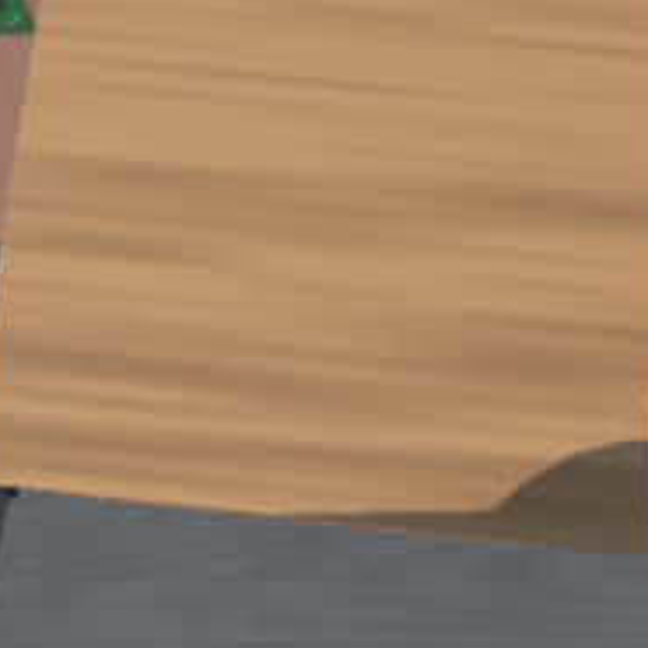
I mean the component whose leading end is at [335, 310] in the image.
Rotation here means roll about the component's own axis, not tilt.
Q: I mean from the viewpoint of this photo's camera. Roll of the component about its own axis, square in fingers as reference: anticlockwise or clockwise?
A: clockwise
